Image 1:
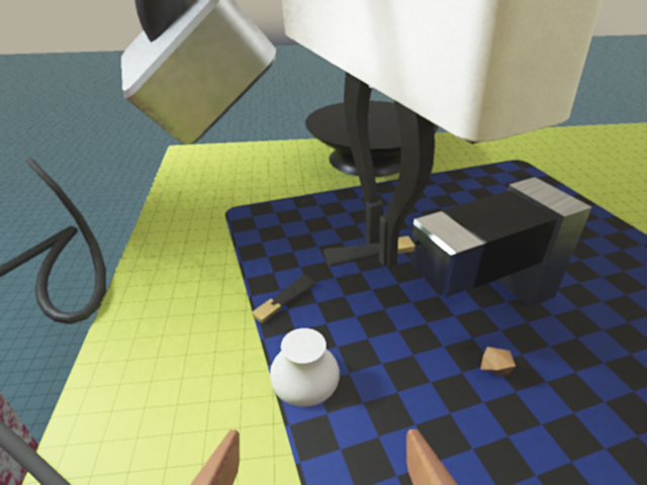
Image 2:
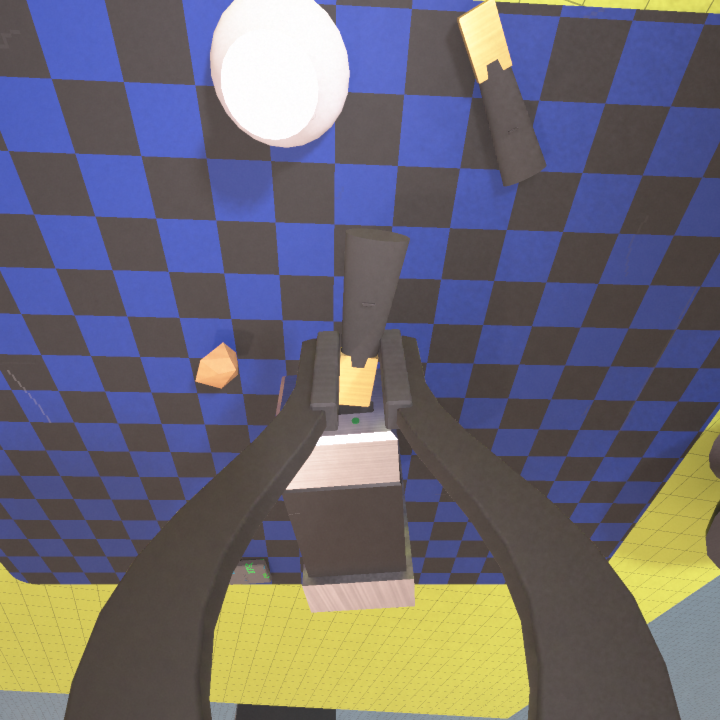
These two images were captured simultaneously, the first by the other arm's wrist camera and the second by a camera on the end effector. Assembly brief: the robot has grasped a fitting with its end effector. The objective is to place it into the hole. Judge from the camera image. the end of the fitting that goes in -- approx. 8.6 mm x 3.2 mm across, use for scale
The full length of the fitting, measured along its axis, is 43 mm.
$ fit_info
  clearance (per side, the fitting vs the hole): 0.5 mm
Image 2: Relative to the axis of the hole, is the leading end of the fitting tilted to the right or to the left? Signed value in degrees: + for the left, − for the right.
12

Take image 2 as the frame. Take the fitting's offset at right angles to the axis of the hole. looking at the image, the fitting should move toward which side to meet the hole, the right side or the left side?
the right side

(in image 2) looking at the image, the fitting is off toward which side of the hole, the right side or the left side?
the left side

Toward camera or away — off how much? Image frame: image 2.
5.0 mm toward the camera.

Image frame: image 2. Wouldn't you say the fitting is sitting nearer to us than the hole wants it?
Yes
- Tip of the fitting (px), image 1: (411,243)
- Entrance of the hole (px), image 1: (421,247)
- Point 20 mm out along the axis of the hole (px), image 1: (388,258)
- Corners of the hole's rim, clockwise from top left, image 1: (416,239), (428,249), (427,256), (415,245)
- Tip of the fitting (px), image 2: (351,401)
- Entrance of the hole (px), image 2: (355,407)
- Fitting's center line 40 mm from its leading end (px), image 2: (375,250)
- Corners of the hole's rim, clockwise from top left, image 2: (337,403), (373,400), (373,412), (337,415)
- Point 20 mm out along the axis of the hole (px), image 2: (347,348)
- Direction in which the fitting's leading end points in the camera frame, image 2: [-0.13, 0.79, 0.60]
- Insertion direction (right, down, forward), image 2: [0.09, 0.78, 0.62]
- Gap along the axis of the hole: 7.3 mm
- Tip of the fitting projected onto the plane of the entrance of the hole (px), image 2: (354,421)
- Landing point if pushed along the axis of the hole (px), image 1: (423,239)

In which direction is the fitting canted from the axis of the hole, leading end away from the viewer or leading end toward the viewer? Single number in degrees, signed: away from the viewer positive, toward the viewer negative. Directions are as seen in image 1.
-10

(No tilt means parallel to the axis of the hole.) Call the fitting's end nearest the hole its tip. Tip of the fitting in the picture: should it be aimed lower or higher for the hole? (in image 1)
higher

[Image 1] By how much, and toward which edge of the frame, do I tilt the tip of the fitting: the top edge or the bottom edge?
7° toward the top edge
